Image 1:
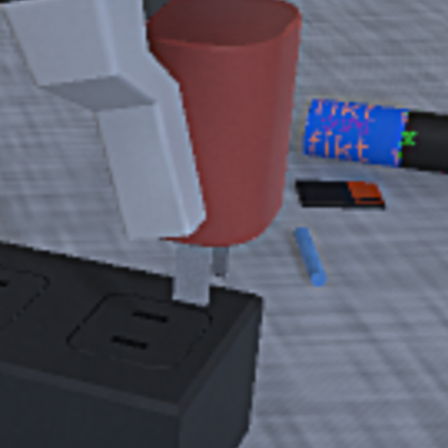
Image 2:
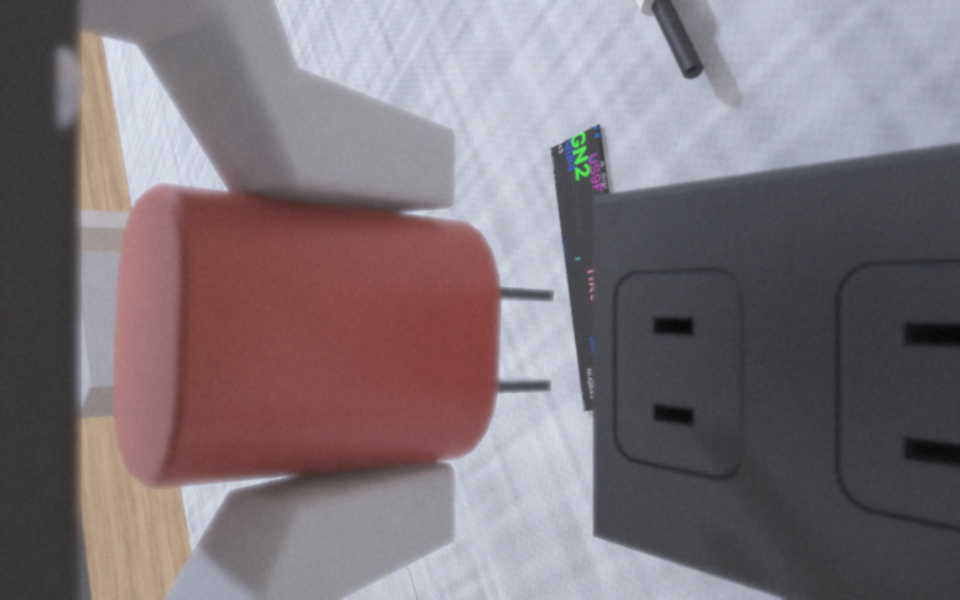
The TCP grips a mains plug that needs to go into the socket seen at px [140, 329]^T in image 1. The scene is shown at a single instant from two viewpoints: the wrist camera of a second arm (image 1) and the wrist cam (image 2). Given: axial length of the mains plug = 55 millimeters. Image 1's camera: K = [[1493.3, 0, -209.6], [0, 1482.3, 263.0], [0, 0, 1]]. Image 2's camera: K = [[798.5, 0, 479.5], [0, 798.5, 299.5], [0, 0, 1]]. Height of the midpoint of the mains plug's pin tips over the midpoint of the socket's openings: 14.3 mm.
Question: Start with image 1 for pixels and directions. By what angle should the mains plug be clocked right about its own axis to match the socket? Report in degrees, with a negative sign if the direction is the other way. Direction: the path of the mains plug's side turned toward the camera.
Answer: 0
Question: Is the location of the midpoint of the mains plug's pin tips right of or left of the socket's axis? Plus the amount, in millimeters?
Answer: Right, 11.0 mm
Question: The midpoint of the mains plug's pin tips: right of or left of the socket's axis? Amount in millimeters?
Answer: Right, 11.0 mm
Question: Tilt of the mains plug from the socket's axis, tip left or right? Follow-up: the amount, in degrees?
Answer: Right, 1°
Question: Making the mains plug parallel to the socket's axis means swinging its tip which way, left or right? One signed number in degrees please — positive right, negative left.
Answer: -1
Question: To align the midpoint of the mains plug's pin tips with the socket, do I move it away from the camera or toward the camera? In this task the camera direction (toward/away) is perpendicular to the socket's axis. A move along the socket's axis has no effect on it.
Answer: Away
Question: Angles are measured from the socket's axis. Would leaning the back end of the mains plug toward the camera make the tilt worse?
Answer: Yes
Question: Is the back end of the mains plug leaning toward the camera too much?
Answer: Yes
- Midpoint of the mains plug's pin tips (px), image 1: (201, 288)
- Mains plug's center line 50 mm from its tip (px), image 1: (220, 42)
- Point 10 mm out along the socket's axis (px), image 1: (143, 285)
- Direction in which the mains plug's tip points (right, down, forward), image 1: [0.06, 0.89, 0.46]
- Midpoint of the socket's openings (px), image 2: (672, 370)
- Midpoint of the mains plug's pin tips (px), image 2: (539, 339)
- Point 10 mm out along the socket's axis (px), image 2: (625, 374)
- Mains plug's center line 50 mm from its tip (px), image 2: (188, 334)
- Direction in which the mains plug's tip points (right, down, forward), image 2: [0.79, 0.04, 0.61]
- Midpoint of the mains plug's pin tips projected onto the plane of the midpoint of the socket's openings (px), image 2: (607, 337)
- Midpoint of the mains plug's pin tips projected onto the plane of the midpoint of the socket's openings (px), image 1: (194, 352)
